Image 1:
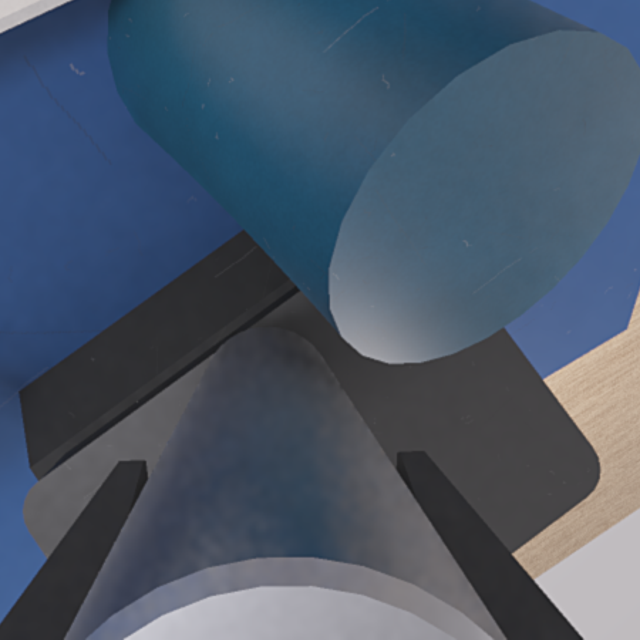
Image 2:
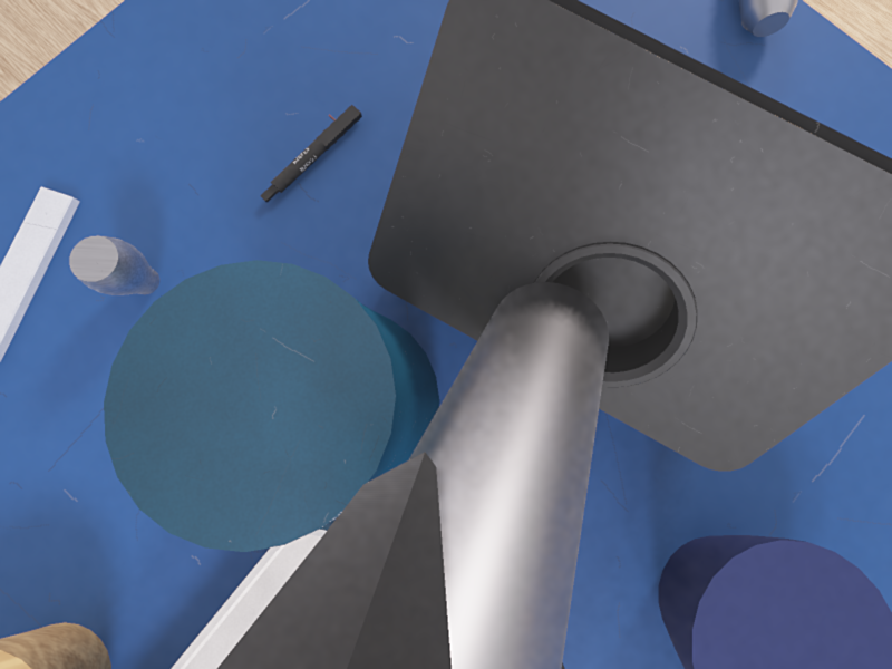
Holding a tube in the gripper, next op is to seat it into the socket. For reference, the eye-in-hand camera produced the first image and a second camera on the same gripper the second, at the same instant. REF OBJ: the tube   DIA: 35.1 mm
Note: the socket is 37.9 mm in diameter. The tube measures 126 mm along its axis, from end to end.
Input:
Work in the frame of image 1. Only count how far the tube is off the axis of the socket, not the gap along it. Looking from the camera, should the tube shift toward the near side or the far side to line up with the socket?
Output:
Far side
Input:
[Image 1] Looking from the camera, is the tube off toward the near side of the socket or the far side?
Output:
Near side
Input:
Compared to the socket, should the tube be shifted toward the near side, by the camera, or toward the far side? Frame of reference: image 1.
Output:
Toward the far side, 17.1 mm.
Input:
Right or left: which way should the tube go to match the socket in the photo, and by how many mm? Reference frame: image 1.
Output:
Left, 2.0 mm
